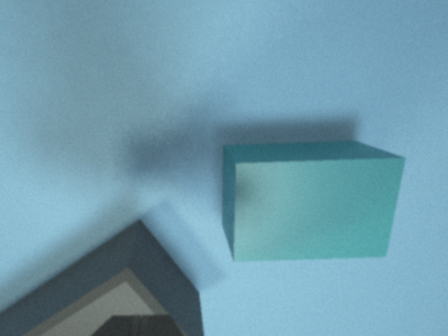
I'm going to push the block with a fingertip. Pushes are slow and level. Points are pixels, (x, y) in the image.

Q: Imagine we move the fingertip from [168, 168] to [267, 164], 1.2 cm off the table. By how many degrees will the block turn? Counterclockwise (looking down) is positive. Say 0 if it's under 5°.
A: -10
